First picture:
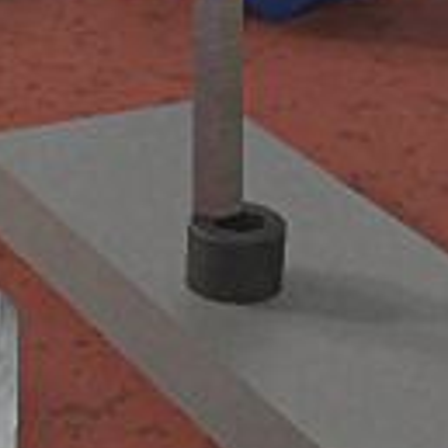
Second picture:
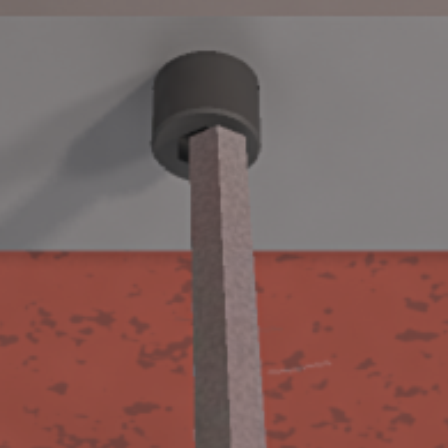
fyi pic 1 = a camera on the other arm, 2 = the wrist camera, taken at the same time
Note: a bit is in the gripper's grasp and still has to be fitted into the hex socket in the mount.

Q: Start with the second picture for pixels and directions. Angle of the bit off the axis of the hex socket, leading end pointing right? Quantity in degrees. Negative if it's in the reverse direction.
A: -2

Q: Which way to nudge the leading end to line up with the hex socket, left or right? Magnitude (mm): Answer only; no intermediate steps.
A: Left, 1.3 mm

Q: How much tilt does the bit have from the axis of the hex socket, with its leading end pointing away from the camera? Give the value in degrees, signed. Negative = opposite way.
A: 3

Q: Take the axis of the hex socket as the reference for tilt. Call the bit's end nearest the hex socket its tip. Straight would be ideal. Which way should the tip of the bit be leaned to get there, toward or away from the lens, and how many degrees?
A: Toward the lens, 3°

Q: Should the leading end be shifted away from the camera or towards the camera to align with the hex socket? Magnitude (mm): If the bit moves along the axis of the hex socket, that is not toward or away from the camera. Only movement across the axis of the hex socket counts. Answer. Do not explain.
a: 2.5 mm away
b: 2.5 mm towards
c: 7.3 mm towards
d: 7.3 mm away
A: a

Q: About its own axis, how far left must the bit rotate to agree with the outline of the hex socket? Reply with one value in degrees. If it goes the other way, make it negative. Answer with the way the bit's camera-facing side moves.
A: 0

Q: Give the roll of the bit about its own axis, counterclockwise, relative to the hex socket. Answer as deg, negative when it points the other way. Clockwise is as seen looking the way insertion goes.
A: 0
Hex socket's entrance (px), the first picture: [238, 220]
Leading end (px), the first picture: [217, 209]
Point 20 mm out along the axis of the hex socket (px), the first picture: [247, 78]
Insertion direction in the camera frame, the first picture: [-0.06, 0.96, 0.27]
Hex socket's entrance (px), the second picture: [206, 148]
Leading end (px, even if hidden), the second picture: [217, 145]
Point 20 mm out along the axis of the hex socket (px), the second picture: [205, 309]
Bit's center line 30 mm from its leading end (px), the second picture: [227, 399]
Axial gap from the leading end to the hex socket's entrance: 1.6 mm
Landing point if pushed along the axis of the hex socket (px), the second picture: [217, 134]
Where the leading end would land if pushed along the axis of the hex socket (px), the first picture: [216, 220]

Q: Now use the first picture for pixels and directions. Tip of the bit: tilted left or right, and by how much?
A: Right by 3°

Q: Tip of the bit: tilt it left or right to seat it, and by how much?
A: Left by 3°
